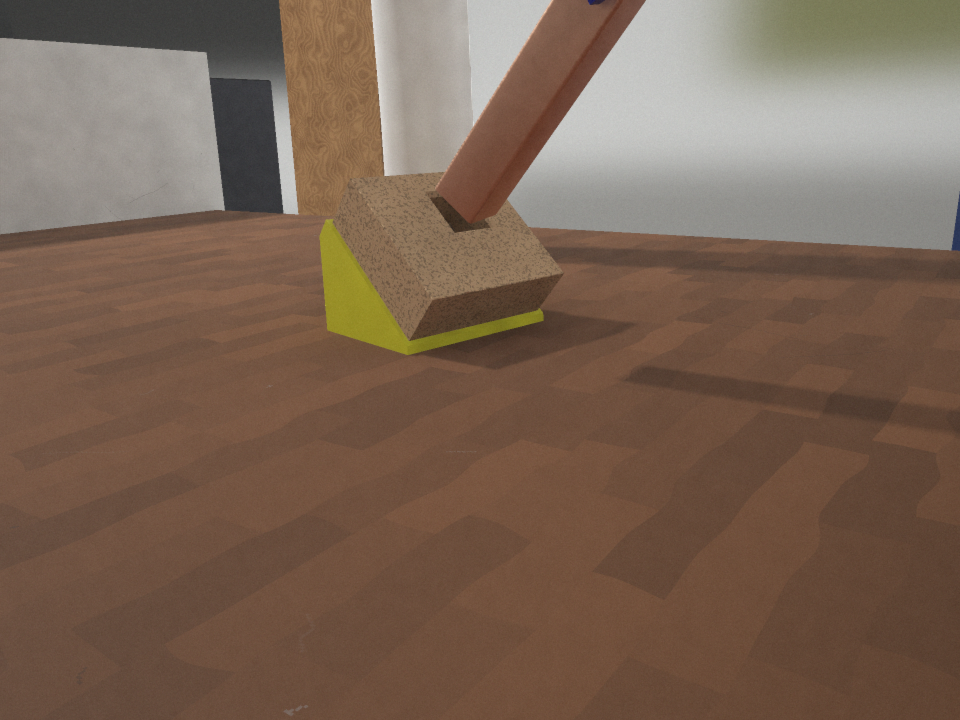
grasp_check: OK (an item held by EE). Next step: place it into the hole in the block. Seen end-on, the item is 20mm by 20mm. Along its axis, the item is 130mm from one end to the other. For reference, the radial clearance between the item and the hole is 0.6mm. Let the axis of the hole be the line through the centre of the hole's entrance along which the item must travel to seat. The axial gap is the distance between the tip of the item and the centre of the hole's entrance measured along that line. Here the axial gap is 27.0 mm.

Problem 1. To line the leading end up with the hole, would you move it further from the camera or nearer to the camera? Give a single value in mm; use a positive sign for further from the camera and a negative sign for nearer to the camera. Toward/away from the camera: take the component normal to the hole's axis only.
33

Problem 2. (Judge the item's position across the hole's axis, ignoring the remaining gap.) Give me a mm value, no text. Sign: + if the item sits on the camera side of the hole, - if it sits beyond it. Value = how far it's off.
33

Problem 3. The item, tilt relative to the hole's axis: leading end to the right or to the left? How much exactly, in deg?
left, 4 degrees

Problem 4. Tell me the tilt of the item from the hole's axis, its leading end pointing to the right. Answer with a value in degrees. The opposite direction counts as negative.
-4

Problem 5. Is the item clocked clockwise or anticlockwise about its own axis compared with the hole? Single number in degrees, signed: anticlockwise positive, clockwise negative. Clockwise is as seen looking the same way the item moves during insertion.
15

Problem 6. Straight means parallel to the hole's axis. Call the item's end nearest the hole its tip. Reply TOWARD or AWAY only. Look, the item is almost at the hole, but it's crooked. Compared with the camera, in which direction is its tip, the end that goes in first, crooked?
TOWARD

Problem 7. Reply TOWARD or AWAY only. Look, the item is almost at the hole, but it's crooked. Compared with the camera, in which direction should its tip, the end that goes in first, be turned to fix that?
AWAY

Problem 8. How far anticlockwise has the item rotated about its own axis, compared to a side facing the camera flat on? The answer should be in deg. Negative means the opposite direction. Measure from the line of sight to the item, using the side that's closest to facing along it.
-21
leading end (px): [466, 201]
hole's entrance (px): [462, 209]
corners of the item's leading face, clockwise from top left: [433, 187], [462, 179], [497, 214], [469, 224]
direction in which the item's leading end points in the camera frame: [-0.50, 0.62, 0.60]
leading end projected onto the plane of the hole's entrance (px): [439, 250]
